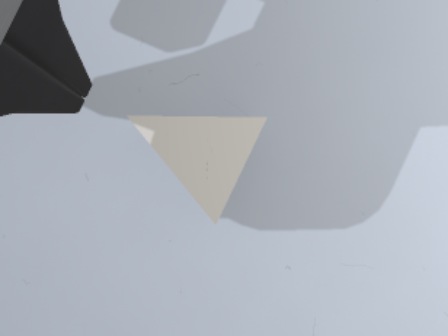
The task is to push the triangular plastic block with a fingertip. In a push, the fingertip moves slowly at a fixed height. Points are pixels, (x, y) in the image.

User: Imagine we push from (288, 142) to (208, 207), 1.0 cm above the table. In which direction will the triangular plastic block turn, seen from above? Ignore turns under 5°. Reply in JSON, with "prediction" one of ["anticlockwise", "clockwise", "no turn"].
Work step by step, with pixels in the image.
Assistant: In the image, it goes mostly left.
The center of mass is at (202, 153).
The push's line passes below the center of mass.
Pushing left, below the center of mass, turns it clockwise.
Answer: {"prediction": "clockwise"}
